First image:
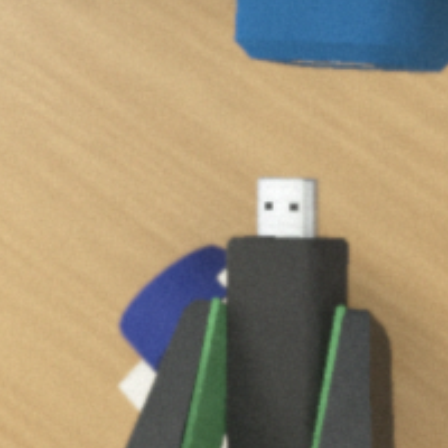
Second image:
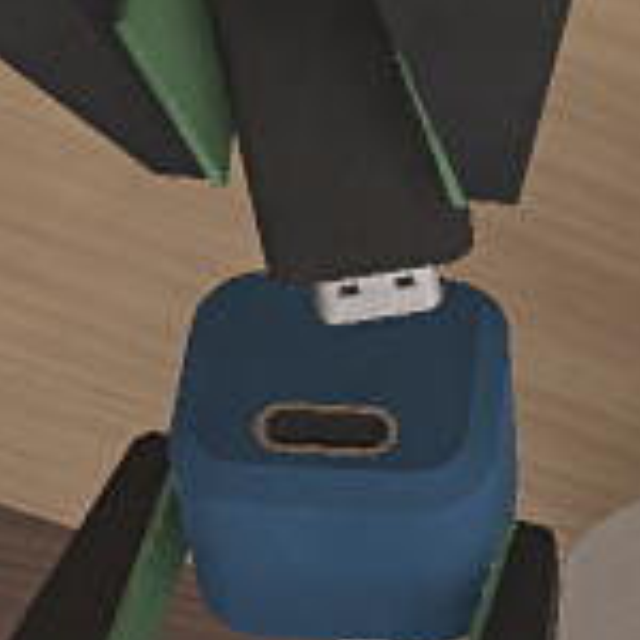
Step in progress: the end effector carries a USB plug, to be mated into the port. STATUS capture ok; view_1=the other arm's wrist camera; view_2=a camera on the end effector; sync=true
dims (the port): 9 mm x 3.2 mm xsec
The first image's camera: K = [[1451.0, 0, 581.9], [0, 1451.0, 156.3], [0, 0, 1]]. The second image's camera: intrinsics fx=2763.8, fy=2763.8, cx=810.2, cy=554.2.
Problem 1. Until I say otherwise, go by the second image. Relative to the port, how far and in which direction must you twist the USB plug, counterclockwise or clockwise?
Twist it 14° clockwise.

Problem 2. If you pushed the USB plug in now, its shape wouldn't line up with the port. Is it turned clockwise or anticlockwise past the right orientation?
It's turned anticlockwise past it.

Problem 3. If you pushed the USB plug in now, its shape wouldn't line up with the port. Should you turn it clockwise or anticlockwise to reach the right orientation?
Turn it clockwise.

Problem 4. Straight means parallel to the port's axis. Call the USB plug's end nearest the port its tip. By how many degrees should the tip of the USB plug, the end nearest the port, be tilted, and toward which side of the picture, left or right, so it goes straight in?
2° to the left

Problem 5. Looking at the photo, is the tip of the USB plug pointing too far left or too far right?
It's pointing too far right.

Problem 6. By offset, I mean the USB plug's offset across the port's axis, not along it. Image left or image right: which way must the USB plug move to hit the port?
Image left

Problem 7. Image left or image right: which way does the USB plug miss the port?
Image right

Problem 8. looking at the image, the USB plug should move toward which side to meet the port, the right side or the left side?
the left side

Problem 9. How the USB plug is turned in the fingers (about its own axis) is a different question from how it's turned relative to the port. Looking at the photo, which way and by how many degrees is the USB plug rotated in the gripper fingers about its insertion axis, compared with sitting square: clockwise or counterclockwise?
counterclockwise, 17°
